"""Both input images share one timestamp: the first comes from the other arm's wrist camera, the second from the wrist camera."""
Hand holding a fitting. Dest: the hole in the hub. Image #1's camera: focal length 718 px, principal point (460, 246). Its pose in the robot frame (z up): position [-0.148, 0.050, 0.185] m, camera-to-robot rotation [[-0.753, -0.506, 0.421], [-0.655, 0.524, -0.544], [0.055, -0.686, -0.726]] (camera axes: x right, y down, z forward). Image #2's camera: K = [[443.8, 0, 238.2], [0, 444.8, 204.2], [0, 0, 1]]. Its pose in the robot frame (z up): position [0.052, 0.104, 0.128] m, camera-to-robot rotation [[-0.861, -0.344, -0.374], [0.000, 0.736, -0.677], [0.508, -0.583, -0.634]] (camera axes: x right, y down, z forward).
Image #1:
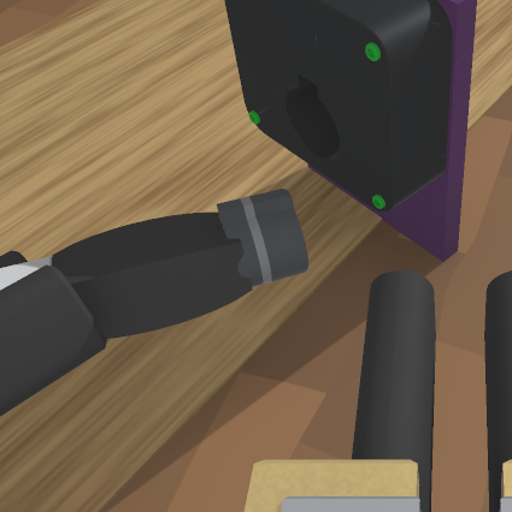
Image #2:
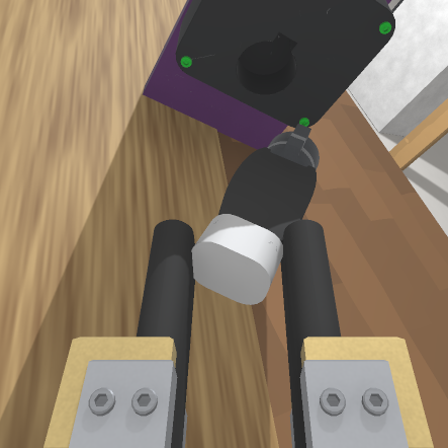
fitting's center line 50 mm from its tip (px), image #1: (107, 284)
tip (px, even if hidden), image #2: (293, 154)
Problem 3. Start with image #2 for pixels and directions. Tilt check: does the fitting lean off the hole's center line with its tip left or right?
right
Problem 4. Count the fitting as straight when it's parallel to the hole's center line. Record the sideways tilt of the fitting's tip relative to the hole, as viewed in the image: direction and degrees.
Right, 17.3°
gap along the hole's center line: 25 mm
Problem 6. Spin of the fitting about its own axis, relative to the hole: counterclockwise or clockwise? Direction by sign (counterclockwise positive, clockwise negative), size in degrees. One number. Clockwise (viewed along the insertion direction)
17.7
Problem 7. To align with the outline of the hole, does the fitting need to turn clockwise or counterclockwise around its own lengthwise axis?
clockwise
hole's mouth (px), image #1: (311, 123)
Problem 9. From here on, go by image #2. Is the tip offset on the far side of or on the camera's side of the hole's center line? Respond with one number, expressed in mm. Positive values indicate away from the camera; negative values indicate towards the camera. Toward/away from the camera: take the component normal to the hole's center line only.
25
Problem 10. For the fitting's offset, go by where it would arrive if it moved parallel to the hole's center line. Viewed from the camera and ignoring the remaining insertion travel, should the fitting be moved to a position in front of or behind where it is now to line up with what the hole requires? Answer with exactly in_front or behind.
in_front
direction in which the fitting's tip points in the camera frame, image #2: [0.34, -0.52, 0.79]
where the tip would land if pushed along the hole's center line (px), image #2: (289, 117)
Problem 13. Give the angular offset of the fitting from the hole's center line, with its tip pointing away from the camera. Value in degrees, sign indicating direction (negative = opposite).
16.8
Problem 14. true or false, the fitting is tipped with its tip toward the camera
false
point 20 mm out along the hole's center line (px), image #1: (257, 154)
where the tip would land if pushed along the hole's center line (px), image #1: (363, 192)
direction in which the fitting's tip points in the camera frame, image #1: [0.90, -0.26, 0.35]
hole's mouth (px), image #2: (266, 69)
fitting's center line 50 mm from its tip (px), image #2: (255, 223)
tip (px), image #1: (297, 235)
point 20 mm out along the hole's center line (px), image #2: (268, 98)
